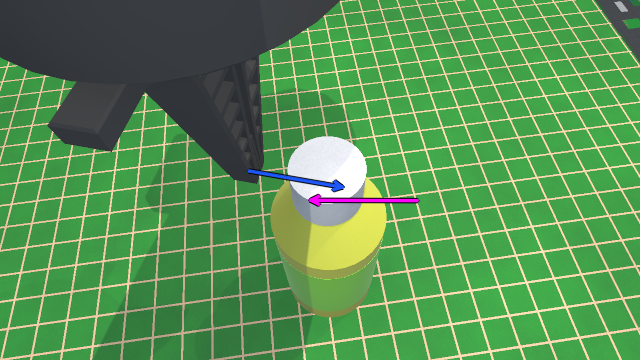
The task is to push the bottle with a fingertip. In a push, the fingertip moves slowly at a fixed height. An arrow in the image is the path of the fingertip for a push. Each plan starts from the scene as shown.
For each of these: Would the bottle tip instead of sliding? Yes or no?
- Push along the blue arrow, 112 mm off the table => Yes
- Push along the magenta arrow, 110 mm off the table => Yes
